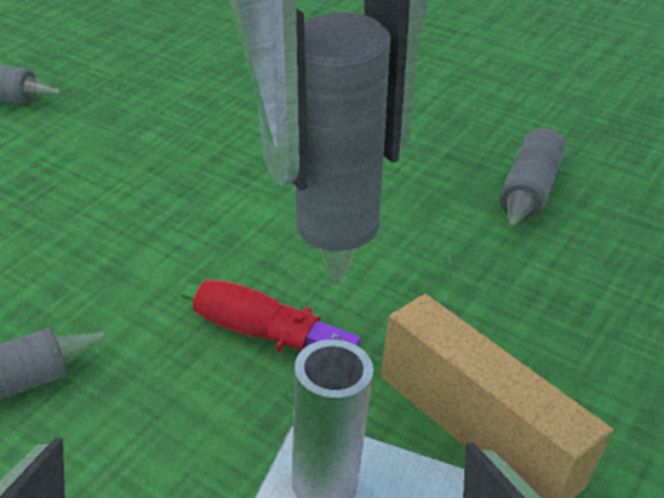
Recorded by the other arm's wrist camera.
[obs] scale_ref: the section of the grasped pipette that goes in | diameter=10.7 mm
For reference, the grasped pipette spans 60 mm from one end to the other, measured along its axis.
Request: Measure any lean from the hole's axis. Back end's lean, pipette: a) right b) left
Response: b

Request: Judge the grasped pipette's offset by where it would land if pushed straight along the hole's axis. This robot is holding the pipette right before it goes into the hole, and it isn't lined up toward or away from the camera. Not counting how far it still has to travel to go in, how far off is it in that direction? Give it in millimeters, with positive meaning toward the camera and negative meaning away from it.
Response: -5.9 mm

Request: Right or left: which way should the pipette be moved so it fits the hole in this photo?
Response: right

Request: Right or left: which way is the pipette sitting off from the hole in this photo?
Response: left

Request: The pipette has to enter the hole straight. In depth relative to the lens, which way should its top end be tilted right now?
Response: Away from the lens

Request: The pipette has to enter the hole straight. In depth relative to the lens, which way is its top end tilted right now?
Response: Toward the lens

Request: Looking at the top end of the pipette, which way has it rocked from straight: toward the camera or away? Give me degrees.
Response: Toward the camera, 2°
